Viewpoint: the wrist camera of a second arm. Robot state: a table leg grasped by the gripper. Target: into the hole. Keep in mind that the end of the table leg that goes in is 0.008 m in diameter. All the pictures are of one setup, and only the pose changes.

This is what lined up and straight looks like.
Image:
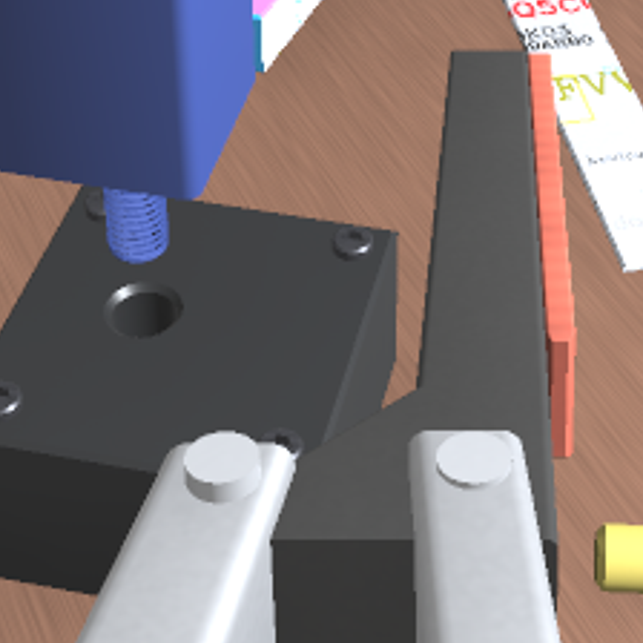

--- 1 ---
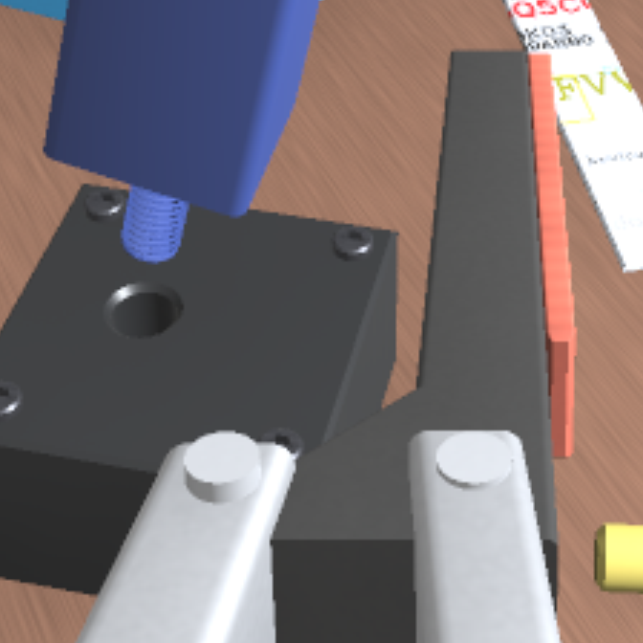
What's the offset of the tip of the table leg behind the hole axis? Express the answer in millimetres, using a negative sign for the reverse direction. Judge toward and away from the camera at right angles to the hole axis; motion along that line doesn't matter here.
1.9
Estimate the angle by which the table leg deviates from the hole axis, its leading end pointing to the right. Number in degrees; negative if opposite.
-11
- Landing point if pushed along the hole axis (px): [153, 298]
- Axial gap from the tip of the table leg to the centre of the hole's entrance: 10.0 mm
